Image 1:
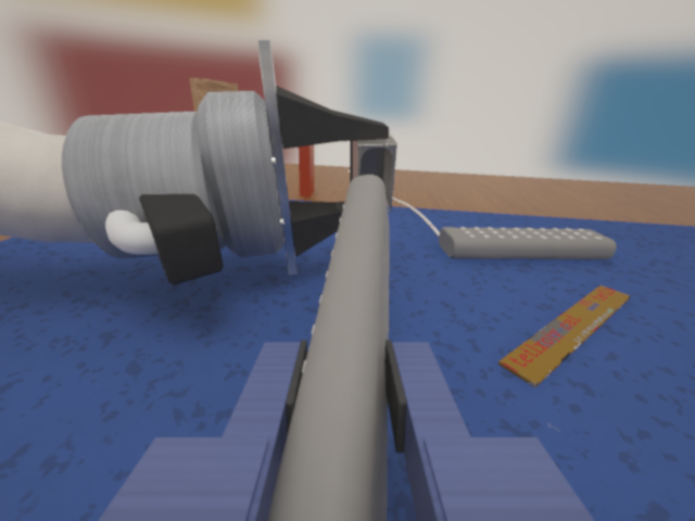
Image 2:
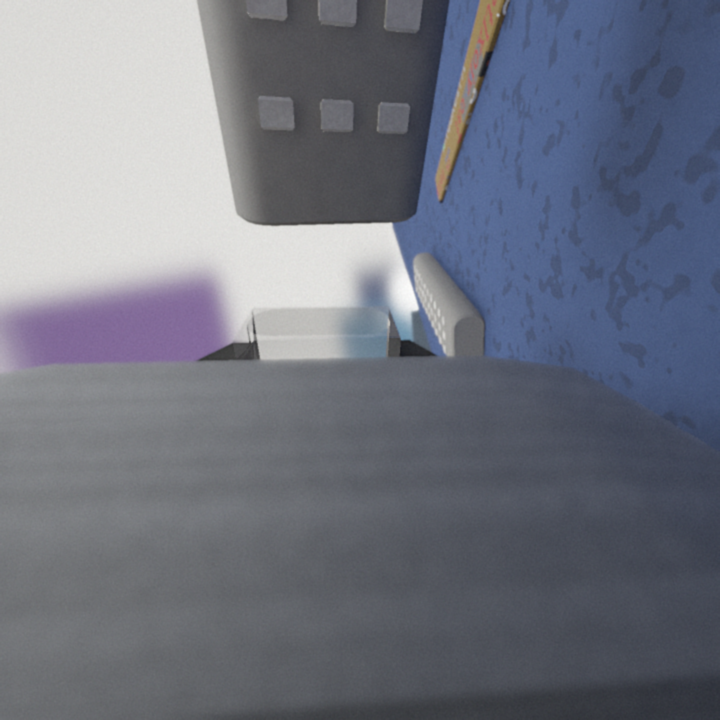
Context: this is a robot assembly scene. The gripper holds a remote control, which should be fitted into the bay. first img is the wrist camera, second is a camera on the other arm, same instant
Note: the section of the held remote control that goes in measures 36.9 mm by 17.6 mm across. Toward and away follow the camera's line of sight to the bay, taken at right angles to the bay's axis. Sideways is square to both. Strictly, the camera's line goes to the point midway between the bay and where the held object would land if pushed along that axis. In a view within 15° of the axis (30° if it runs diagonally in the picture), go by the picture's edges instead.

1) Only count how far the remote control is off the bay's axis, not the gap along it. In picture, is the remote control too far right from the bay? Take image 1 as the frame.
No

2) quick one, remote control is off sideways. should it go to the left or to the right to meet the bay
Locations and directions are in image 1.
to the right

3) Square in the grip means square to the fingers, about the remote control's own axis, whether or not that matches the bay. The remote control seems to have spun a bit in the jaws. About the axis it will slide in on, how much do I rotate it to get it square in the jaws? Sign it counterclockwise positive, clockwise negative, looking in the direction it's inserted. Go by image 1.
-10°

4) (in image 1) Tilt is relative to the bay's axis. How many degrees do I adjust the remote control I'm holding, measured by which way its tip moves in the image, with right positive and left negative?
-11°

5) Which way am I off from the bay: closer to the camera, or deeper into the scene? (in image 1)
Deeper into the scene.

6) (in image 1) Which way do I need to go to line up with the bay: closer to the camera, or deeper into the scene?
Closer to the camera.

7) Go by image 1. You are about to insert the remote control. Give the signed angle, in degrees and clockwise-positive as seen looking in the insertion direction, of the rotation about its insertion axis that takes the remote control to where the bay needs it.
+10°

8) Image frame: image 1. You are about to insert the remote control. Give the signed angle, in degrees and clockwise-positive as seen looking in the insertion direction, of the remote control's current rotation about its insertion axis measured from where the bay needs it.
-10°
